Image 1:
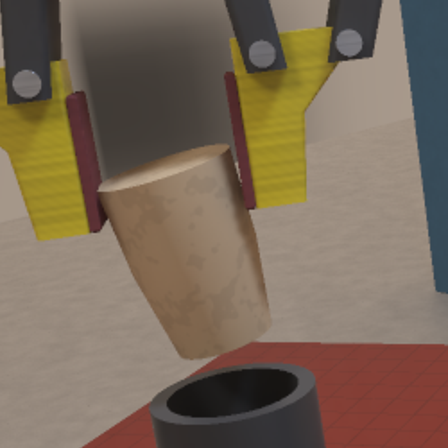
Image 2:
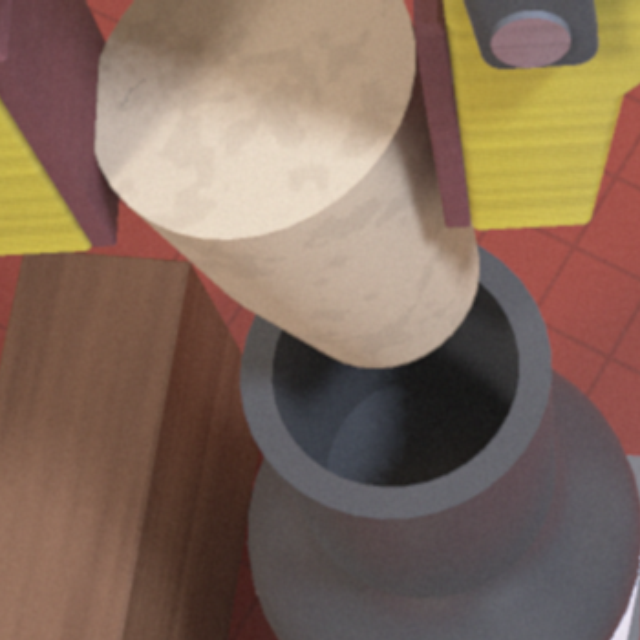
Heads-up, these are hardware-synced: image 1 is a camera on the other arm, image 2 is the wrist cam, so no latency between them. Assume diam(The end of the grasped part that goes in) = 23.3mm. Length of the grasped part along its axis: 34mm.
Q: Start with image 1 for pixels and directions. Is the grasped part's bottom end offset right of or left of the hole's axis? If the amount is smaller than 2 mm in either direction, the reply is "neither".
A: neither
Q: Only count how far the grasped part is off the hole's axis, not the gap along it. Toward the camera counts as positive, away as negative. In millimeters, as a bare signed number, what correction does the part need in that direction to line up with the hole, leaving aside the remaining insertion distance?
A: 6
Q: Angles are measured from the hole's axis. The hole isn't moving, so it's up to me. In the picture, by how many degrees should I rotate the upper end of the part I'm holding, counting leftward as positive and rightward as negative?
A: -9.7°
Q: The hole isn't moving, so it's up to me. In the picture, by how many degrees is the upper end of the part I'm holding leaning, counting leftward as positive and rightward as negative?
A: 9.7°
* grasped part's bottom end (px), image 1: x=225, y=338
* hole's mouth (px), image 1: x=233, y=391
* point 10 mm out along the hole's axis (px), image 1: x=224, y=340
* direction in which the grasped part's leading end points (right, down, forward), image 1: [0.27, 0.92, 0.29]
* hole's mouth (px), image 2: x=395, y=368
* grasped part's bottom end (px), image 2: x=384, y=276
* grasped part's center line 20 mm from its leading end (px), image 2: x=313, y=174
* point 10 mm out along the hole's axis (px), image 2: x=382, y=328
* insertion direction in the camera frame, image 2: [0.06, 0.27, 0.96]
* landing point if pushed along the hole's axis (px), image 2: x=395, y=314
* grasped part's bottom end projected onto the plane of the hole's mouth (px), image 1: x=233, y=381
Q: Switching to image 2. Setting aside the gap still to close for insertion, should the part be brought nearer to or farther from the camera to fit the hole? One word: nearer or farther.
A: nearer
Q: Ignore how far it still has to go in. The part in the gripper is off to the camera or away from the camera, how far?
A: Away from the camera, 5 mm.
